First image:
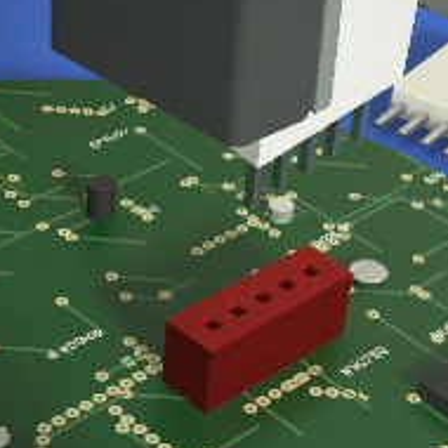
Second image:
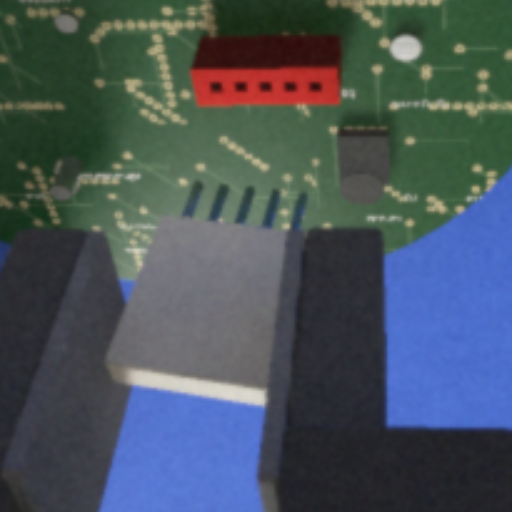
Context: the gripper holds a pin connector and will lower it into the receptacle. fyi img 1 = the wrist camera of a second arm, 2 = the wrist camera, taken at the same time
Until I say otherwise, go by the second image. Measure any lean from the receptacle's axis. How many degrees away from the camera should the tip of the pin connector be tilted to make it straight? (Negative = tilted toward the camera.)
8°

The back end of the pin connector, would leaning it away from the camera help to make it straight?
No

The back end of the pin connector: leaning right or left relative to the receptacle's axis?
left

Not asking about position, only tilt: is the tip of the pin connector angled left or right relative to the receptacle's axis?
right

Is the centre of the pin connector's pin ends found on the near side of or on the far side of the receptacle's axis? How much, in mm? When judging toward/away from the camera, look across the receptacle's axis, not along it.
far side, 3.3 mm

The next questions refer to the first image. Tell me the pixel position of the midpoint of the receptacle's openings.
(262, 296)

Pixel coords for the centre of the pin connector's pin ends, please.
(305, 169)

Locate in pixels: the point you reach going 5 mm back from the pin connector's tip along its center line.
(311, 128)

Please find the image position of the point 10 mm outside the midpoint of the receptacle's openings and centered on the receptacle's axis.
(272, 213)

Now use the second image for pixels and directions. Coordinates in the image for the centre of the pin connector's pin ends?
(250, 189)

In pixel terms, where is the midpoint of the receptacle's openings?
(265, 87)

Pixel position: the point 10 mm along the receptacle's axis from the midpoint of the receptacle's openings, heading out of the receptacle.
(256, 134)

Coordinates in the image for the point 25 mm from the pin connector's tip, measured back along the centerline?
(194, 362)

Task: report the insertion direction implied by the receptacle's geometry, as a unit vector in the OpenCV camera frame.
[0.08, -0.67, 0.74]

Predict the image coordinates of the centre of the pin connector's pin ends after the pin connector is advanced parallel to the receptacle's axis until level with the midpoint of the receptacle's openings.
(266, 105)

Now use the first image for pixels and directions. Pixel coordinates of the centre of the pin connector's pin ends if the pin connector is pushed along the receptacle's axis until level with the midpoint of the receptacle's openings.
(284, 312)

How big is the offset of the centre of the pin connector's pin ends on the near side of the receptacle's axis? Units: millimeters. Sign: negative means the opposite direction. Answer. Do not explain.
+2.2

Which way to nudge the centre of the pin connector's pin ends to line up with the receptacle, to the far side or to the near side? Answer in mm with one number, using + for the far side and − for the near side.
+2.2
